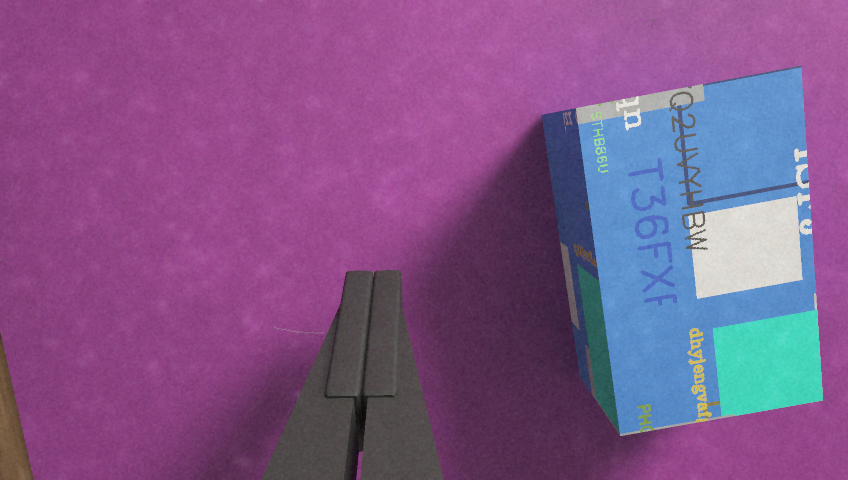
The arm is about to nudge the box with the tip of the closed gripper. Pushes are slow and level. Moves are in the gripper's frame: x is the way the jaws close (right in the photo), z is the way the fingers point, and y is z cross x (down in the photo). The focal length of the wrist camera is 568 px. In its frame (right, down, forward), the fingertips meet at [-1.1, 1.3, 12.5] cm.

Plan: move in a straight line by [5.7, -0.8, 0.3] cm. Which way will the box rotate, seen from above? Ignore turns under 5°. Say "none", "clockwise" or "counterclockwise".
none

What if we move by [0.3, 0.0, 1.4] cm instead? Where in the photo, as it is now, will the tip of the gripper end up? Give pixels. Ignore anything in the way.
[392, 262]

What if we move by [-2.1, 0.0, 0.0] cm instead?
[280, 298]
